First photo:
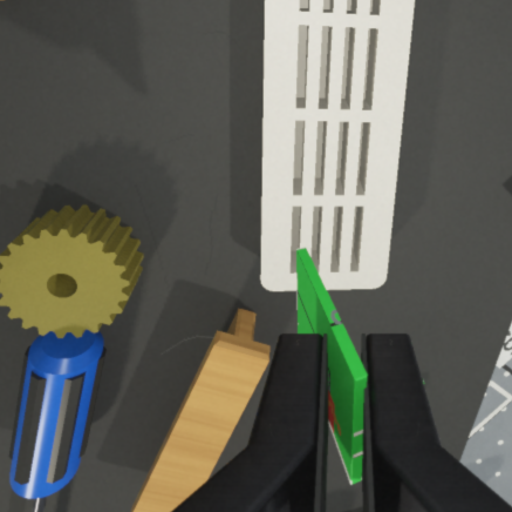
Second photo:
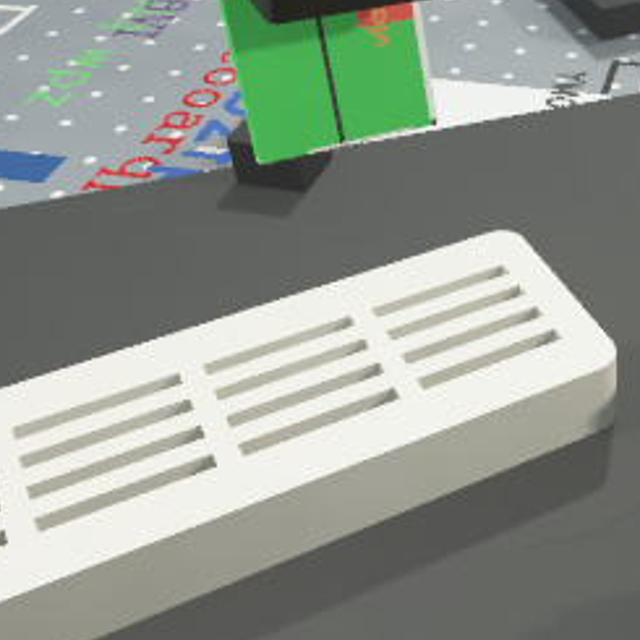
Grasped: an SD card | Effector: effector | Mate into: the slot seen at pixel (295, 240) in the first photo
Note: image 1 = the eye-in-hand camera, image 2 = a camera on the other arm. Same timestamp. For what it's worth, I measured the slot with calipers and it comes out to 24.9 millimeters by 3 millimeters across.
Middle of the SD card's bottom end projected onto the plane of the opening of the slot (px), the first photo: (297, 195)
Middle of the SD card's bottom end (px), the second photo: (350, 142)
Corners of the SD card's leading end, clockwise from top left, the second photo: (256, 161), (431, 121), (438, 124), (261, 165)
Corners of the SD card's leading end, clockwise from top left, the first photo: (295, 248), (305, 246), (306, 332), (297, 335)
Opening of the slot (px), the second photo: (490, 358)
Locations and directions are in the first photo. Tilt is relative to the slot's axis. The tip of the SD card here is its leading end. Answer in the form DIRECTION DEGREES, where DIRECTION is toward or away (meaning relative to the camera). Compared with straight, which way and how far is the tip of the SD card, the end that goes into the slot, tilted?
toward 4.3
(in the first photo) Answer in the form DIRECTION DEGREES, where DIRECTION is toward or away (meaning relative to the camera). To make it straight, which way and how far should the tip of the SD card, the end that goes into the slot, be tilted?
away 4.3
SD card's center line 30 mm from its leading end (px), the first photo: (354, 421)
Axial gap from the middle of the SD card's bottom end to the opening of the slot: 45 mm
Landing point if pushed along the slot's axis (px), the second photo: (396, 392)
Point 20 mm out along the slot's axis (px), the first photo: (296, 280)
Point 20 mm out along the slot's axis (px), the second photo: (481, 260)
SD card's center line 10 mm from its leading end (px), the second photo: (335, 64)
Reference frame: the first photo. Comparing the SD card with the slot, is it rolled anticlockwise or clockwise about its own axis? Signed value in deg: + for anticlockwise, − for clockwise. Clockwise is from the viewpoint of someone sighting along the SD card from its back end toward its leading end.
3.4
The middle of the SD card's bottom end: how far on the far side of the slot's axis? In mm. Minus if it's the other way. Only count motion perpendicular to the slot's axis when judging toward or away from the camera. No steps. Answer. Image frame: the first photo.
-16
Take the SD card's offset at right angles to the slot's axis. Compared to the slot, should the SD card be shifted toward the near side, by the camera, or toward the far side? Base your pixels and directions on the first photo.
Toward the far side, 16 mm.
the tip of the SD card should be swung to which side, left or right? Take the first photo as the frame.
right
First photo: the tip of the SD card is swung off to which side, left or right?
left
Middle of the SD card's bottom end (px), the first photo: (301, 292)
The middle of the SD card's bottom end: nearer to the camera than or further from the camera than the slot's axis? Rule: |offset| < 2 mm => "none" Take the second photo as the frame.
Nearer
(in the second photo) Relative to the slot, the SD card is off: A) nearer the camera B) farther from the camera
A
